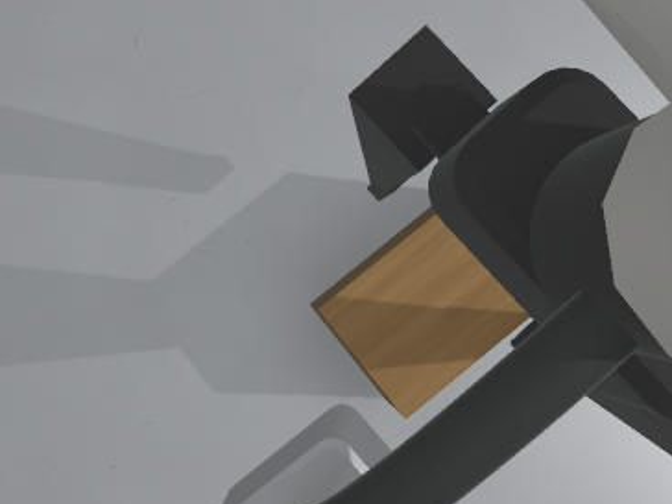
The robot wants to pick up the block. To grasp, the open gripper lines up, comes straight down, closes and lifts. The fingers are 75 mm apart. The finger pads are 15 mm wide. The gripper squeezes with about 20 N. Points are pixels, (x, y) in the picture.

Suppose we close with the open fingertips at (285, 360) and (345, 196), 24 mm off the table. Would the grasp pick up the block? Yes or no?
No
